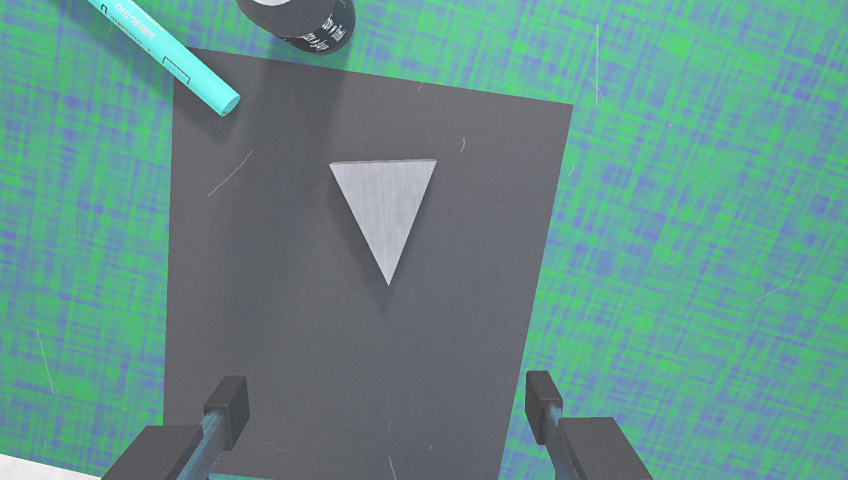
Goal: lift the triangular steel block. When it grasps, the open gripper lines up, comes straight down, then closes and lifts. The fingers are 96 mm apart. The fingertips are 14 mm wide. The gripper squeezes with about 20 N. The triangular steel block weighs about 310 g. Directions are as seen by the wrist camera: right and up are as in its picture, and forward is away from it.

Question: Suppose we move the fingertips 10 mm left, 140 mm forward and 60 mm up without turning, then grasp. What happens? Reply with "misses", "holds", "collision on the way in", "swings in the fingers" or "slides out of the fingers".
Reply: holds
